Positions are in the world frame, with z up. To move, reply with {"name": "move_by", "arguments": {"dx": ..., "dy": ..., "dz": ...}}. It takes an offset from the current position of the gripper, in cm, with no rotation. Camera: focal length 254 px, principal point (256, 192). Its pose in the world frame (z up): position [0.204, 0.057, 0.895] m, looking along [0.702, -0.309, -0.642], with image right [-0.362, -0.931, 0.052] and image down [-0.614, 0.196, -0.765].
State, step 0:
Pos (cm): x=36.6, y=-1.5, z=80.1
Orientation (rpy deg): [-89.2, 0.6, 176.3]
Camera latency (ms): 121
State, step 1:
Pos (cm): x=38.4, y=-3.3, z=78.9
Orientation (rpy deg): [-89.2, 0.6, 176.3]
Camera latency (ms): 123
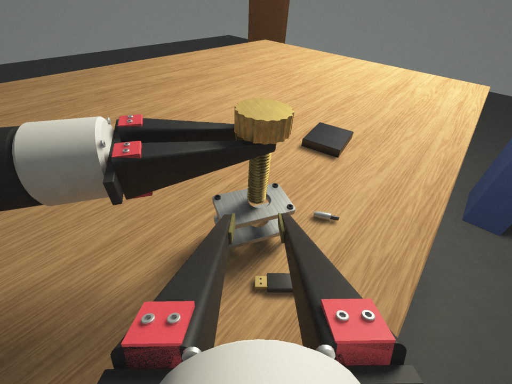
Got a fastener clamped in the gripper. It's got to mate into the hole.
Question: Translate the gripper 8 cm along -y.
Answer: {"name": "move_by", "arguments": {"dx": 0.0, "dy": -8.0, "dz": 0.0}}

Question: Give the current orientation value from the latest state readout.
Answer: [-89.2, 0.6, 176.3]

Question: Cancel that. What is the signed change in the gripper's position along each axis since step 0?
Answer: x=1.8, y=-1.8, z=-1.2
